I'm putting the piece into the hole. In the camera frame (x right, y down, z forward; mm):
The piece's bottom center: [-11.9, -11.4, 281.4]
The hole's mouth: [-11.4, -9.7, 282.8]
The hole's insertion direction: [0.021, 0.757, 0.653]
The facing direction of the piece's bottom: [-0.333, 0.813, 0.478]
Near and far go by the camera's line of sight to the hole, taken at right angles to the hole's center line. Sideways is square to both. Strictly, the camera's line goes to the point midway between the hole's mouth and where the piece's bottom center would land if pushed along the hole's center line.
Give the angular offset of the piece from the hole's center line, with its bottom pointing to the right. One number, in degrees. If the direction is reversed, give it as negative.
-21

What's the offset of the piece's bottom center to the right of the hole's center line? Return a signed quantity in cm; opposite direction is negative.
-0.05

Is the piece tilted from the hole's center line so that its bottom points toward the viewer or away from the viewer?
Toward
